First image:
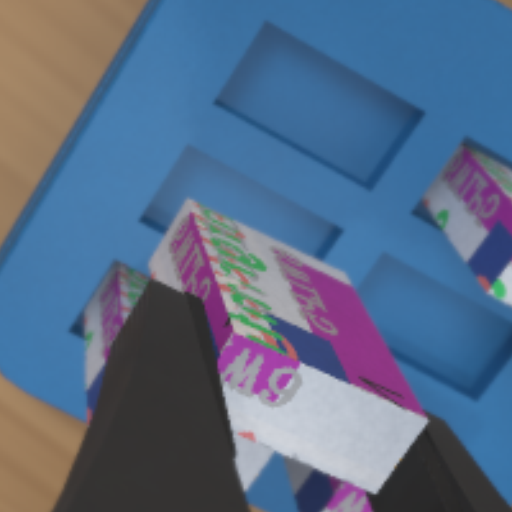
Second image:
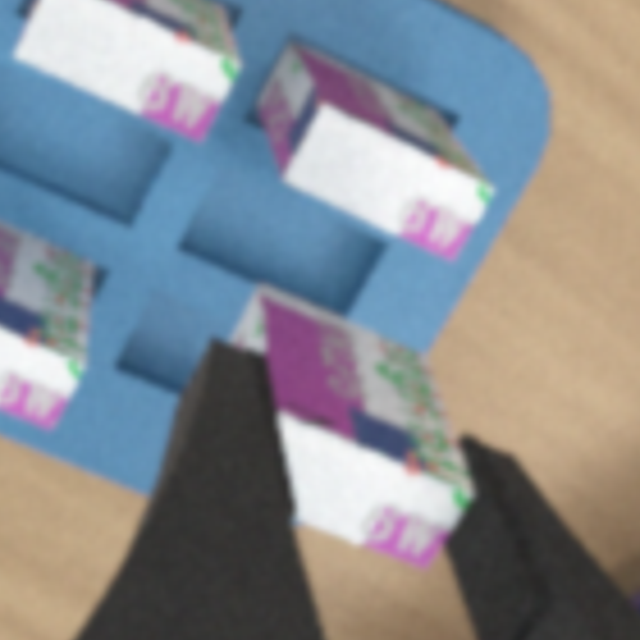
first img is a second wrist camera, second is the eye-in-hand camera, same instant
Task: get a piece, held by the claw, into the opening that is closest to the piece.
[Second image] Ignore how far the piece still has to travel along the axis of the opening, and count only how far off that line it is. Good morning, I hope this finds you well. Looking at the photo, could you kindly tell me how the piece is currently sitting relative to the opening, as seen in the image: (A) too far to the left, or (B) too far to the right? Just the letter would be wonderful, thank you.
B
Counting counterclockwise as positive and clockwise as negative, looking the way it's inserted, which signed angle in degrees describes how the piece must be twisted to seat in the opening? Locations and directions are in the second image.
-2°
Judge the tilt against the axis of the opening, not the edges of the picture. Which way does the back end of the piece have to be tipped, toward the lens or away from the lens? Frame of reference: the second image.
Away from the lens
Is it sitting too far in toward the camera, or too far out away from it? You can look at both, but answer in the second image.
Too far out away from it
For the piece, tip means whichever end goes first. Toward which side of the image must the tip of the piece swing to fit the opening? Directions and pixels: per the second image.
Left
